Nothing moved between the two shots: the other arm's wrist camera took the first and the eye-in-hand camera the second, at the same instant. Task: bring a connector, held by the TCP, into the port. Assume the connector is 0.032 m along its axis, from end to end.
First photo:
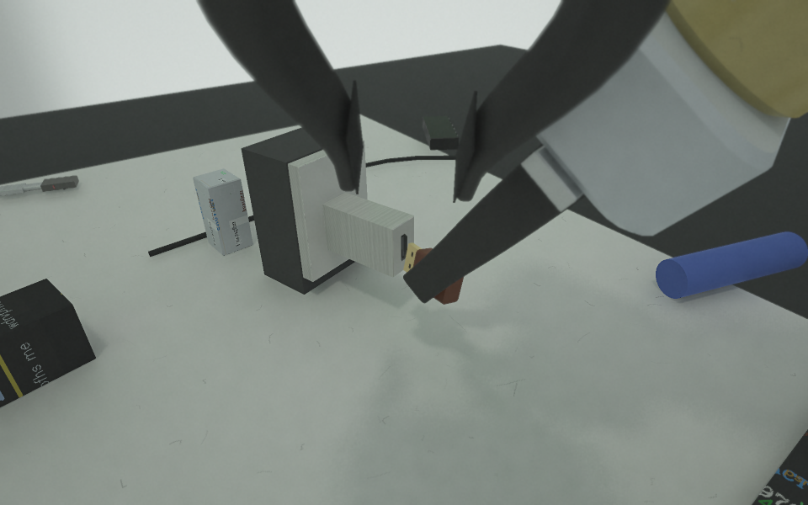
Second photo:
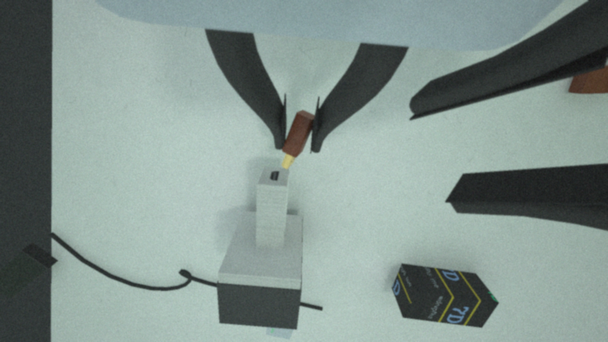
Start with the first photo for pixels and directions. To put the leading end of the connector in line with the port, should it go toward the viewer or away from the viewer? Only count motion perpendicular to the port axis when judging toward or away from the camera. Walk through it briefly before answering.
The first photo: tip at (409, 256), port at (404, 246)
The second photo: tip at (286, 164), port at (274, 175)
Let g be the gap along the axis, d the offset away from the first photo's camera, and s the offset downward in the first photo
s ≈ 3.2 mm
In the first photo it looks 3.8 mm out along the axis: 0.85 g + 0.52 d = 3.8
In the second photo it looks 7.1 mm across the axis (right is positive): -0.74 d + 0.67 s = 7.1
Solving: g = 8.6 mm, d = -6.7 mm
=> away

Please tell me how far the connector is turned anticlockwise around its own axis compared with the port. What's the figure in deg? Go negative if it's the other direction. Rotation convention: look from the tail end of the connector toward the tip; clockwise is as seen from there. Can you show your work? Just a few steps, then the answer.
Across its tip, its midline runs from (406, 269) to (412, 242)
Matched to the port, that would run from (409, 268) to (409, 243)
So it's rolled about 14° clockwise
=> -14

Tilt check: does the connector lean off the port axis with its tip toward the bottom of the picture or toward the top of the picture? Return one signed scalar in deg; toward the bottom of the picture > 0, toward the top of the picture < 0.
-10

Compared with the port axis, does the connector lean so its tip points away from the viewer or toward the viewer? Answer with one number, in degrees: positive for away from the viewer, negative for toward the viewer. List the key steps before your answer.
If it were straight, the connector would be seen about 59° from end-on
It's seen about 46° from end-on
Its tail end leans 59 - 46 = 13° toward the viewer, so its tip points away from the viewer
=> 13

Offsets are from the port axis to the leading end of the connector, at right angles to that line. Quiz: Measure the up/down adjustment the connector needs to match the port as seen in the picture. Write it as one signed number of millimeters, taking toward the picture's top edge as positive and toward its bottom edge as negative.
+3.2 mm
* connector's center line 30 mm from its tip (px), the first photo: (450, 284)
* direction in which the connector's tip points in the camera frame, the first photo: [-0.59, -0.41, 0.70]
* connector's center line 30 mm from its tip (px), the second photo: (305, 118)
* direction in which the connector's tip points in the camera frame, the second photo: [-0.36, 0.83, 0.41]
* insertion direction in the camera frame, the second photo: [-0.08, 0.90, 0.43]
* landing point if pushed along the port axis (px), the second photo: (286, 177)
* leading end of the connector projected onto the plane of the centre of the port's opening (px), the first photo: (395, 250)

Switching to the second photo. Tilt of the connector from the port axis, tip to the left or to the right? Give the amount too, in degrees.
left, 17 deg

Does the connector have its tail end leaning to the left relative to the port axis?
no
